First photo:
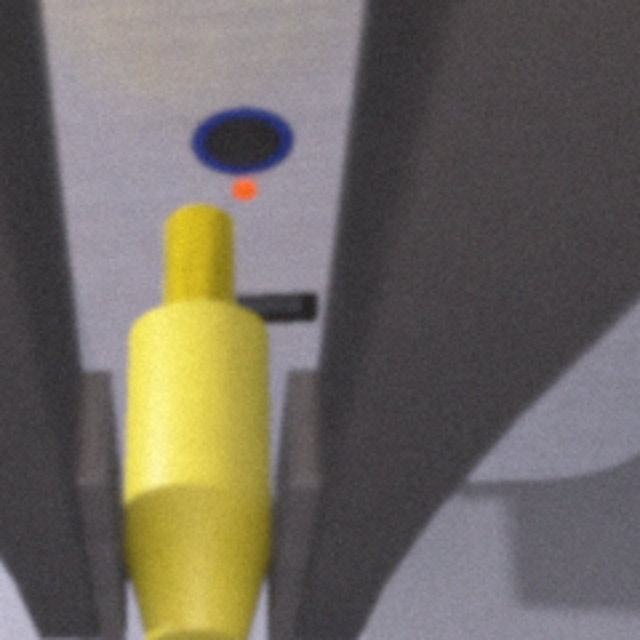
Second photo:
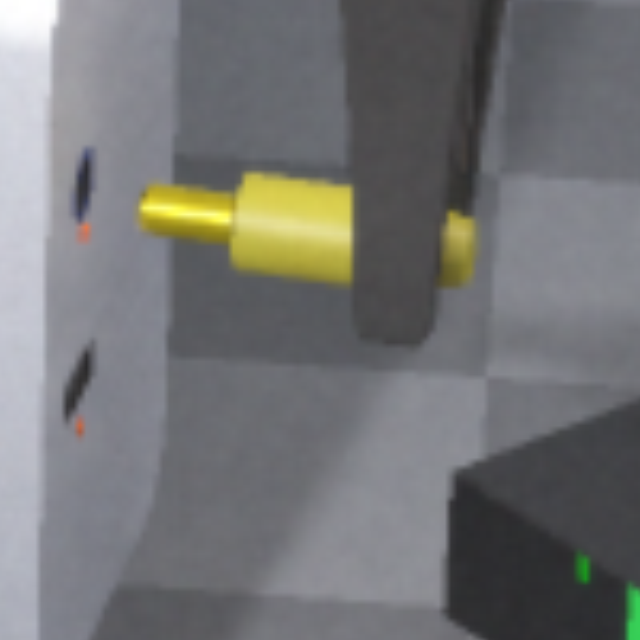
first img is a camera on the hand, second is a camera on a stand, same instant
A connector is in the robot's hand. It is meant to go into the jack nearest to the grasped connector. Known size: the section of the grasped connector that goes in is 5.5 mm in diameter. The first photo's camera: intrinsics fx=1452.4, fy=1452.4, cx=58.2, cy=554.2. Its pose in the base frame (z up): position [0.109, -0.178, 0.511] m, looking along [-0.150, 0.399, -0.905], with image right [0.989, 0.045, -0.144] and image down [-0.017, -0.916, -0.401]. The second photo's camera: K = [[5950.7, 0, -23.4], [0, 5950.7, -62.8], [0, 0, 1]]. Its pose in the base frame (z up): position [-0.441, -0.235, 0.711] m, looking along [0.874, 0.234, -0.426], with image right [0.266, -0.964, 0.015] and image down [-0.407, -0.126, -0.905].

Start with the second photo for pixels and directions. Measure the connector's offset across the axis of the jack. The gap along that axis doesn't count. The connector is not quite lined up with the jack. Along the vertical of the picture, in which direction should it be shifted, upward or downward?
Upward
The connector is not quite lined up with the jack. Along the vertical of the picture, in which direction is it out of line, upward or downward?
Downward
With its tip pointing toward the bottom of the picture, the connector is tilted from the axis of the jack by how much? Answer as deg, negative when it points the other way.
0
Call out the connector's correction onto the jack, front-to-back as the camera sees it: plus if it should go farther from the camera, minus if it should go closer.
+3.0 mm
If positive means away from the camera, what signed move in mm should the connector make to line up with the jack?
+3.0 mm
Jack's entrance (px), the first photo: (242,142)
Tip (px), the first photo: (200,218)
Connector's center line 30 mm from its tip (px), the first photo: (197,573)
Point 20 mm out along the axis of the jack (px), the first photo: (243,359)
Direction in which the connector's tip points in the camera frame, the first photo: [0.05, -0.92, 0.40]
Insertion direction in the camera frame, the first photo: [0.05, -0.92, 0.40]
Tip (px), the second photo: (141,207)
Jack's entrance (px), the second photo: (83,184)
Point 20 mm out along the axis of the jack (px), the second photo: (266,210)
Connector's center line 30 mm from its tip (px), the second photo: (419,246)
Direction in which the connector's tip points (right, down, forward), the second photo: [-0.96, -0.13, 0.23]
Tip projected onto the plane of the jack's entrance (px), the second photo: (76,197)
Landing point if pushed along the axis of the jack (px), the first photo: (200,144)
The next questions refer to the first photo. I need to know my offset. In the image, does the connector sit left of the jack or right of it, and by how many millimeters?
Left of it, 3.3 mm
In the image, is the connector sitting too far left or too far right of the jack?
Left
